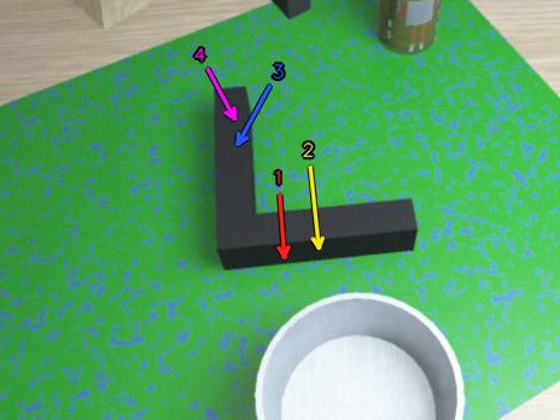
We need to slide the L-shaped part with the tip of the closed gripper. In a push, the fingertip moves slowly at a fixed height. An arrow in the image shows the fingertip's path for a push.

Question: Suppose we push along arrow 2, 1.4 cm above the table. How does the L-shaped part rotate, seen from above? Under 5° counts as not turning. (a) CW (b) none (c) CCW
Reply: a

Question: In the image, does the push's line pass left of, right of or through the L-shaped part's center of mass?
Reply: Right of it

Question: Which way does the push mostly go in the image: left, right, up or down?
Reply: down
